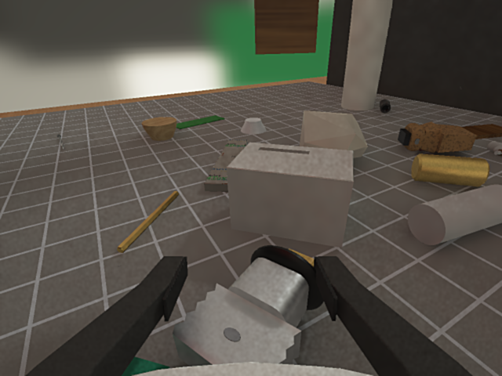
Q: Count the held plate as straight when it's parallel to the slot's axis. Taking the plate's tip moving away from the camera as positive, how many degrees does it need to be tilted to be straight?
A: 3.5°
